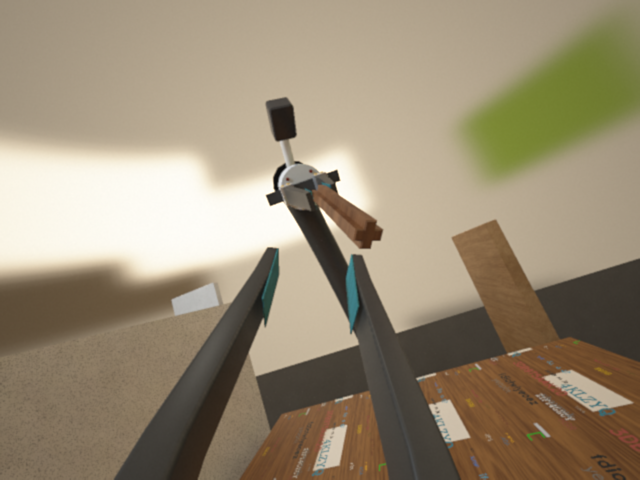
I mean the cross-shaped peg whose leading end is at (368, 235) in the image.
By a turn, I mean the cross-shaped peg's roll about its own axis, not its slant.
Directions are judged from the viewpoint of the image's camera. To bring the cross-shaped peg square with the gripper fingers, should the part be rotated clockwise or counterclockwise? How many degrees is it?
24° counterclockwise
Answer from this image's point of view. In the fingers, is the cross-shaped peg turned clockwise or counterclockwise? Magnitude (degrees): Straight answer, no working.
24° clockwise
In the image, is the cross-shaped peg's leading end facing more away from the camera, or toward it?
Toward
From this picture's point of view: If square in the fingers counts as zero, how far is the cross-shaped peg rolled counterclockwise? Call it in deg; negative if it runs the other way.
-24
